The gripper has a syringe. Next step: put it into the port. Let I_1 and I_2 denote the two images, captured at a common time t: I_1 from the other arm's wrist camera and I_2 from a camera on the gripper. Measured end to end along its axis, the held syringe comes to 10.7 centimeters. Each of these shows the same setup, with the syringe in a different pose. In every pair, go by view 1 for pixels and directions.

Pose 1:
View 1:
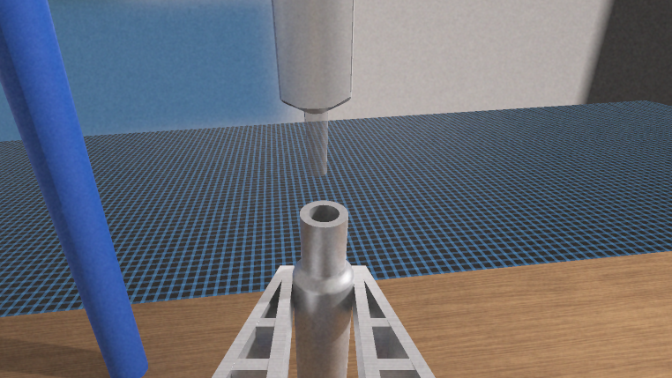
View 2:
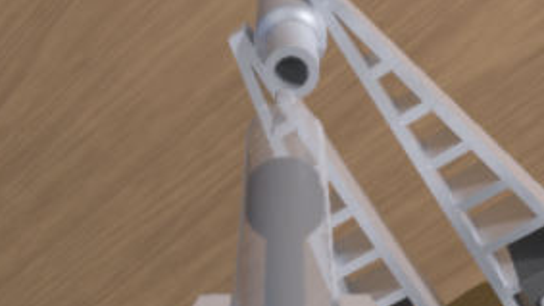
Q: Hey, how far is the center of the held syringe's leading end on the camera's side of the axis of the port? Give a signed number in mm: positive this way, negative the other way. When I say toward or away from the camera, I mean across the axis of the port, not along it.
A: -0.3
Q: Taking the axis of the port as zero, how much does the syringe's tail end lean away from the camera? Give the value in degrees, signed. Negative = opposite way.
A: -2
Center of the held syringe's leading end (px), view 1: (317, 172)

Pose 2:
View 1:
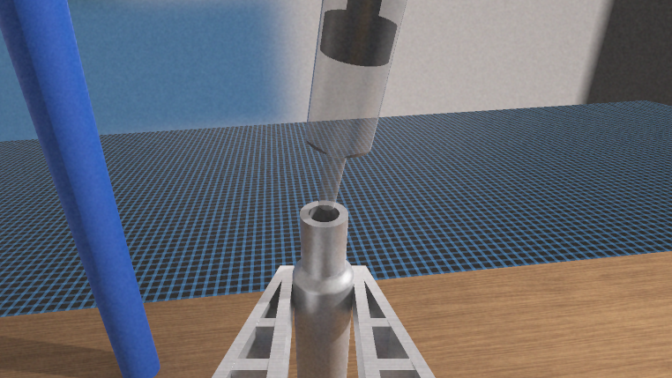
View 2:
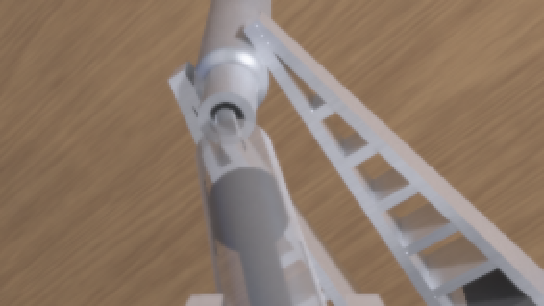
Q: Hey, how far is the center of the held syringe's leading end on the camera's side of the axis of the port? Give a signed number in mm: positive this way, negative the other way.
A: -1.1
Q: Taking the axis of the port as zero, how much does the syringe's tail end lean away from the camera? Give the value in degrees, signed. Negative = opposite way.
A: -4
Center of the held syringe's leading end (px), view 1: (326, 205)

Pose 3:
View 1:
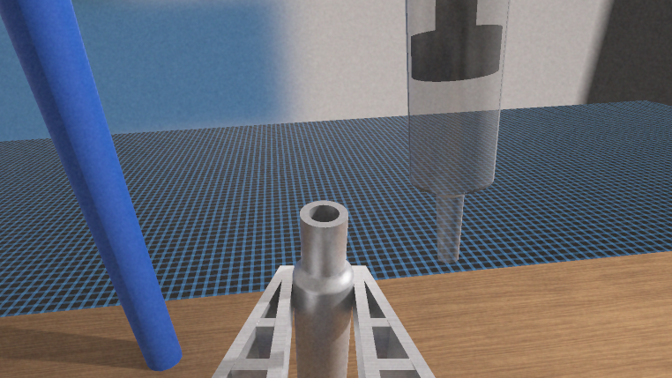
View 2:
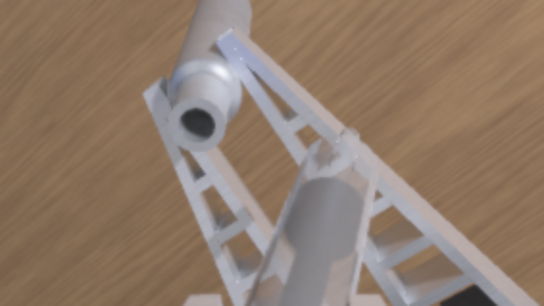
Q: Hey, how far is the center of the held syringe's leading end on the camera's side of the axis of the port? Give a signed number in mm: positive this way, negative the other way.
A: 14.7
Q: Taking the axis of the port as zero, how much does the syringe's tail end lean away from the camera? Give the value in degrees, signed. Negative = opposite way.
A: 4
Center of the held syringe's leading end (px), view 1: (447, 257)

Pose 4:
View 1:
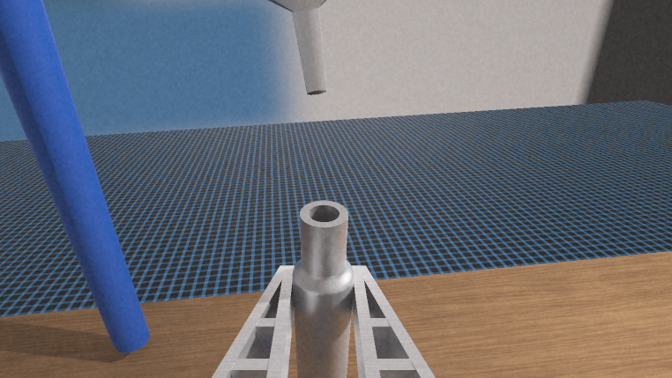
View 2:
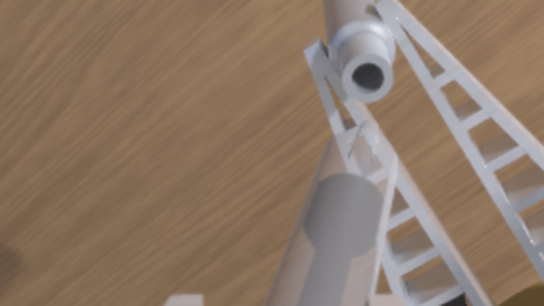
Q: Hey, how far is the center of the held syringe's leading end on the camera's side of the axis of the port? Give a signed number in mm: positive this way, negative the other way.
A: -0.6
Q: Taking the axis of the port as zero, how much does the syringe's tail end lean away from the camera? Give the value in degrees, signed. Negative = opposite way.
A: 6
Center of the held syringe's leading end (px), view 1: (316, 92)

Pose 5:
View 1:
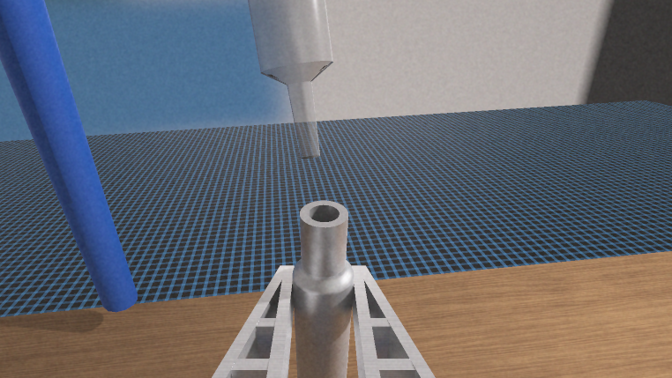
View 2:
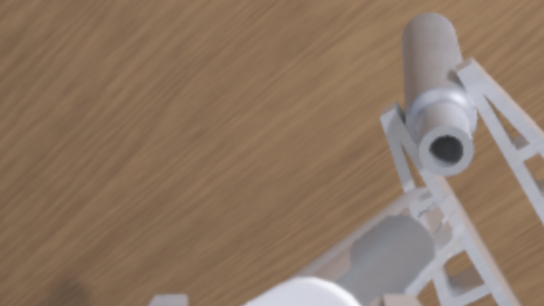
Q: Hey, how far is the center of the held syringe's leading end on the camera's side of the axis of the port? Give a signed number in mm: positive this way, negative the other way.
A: 4.2
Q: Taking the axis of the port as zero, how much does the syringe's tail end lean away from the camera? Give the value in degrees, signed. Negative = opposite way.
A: 19
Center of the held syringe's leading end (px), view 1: (310, 156)

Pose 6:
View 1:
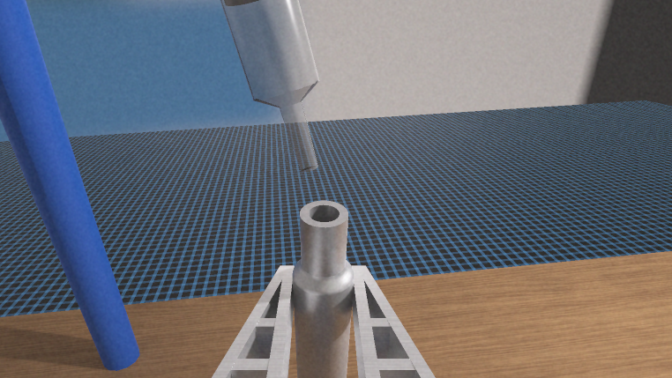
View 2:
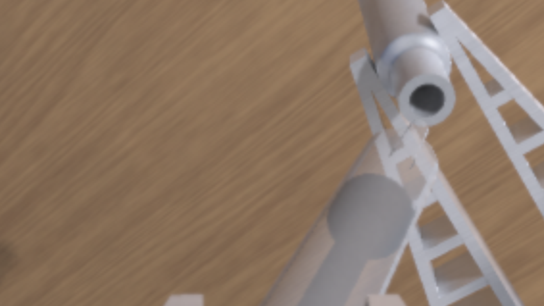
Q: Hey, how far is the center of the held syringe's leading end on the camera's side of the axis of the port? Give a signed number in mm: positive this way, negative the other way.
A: -0.8
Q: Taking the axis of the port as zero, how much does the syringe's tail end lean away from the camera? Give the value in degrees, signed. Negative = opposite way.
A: 12
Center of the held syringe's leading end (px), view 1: (309, 169)
